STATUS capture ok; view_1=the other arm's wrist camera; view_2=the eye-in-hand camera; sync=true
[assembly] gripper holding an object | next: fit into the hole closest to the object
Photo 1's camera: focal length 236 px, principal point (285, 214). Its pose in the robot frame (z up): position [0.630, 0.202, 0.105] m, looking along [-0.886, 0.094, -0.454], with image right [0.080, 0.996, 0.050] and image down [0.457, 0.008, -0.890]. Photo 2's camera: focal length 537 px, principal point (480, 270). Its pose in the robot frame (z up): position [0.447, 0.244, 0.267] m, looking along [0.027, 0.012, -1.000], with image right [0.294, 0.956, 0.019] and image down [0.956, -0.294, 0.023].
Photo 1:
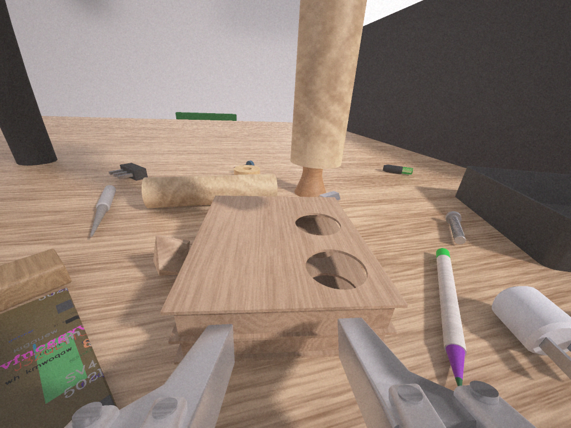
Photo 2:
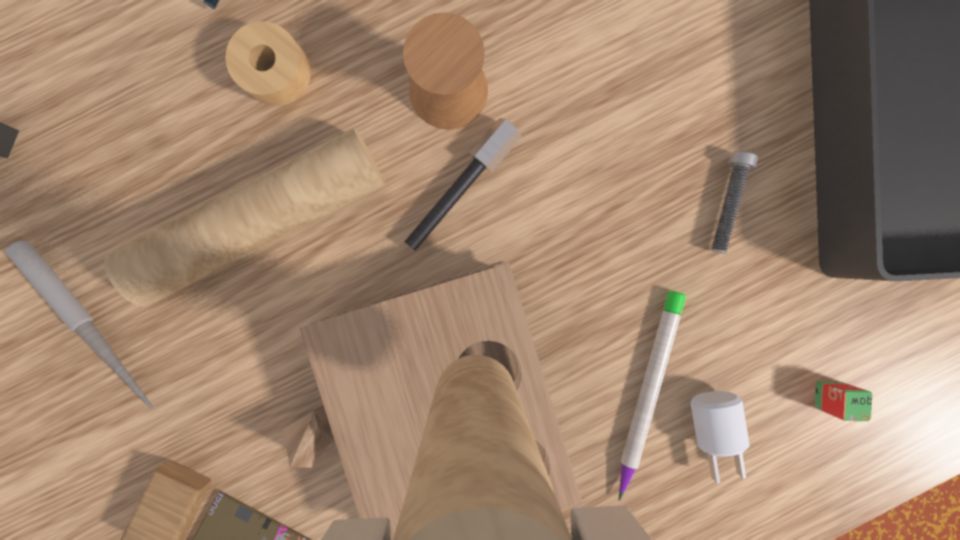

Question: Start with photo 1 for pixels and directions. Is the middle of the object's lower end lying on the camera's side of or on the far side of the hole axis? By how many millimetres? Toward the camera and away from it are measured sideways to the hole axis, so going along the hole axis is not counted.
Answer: far side, 1.3 mm
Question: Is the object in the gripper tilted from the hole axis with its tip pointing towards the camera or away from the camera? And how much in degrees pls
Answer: towards, 1 deg
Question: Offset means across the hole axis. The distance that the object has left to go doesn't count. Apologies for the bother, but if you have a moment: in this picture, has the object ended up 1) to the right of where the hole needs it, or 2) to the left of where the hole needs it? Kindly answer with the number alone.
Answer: 2
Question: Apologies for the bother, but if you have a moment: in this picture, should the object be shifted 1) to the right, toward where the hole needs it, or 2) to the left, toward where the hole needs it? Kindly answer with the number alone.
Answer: 1
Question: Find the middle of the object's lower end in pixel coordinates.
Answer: (315, 161)
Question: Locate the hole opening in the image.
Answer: (317, 223)
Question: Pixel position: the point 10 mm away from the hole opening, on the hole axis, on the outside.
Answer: (319, 209)
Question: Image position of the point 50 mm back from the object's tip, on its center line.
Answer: (326, 59)
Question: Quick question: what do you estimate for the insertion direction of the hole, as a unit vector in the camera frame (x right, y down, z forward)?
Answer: [-0.05, 0.89, 0.45]
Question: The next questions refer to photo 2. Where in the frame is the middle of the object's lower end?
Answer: (475, 394)
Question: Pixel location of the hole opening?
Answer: (487, 374)
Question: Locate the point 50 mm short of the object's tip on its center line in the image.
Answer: (477, 438)
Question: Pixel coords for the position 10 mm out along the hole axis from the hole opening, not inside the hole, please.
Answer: (488, 379)
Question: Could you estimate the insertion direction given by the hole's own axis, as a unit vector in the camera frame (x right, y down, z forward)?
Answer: [-0.02, -0.02, 1.00]
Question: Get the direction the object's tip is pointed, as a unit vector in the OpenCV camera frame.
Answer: [-0.02, -0.01, 1.00]
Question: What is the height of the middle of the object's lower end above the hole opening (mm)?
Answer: 39.3 mm
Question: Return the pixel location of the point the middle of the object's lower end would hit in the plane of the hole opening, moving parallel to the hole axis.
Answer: (474, 372)
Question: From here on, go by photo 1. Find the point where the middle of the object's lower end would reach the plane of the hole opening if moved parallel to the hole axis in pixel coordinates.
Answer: (309, 221)
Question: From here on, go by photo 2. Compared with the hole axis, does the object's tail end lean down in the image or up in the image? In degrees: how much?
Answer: up, 1 deg
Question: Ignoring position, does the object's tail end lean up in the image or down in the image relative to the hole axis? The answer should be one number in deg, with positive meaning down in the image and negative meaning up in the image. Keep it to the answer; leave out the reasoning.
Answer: -1
